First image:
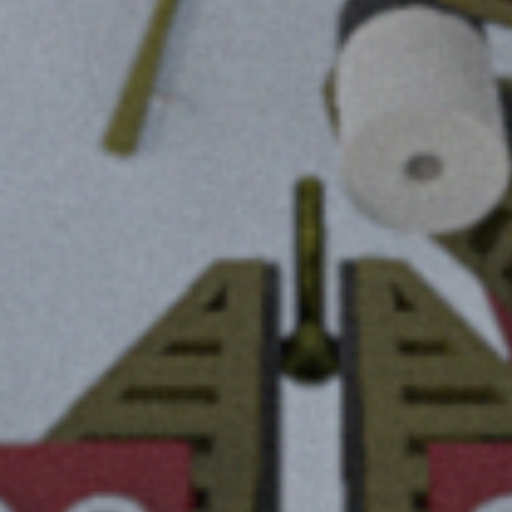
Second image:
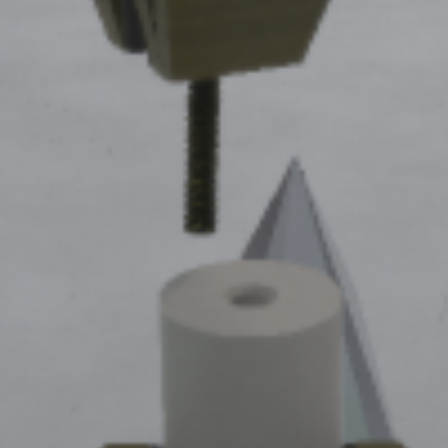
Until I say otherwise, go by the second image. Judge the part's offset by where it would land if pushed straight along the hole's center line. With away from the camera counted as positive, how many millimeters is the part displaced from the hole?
9.7 mm
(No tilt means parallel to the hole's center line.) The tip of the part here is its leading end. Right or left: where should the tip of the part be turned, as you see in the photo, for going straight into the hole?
right
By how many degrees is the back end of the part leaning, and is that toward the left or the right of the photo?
3°, toward the right.
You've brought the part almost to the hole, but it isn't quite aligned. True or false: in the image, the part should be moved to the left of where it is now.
False
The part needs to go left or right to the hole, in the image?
Right
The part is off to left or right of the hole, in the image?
Left
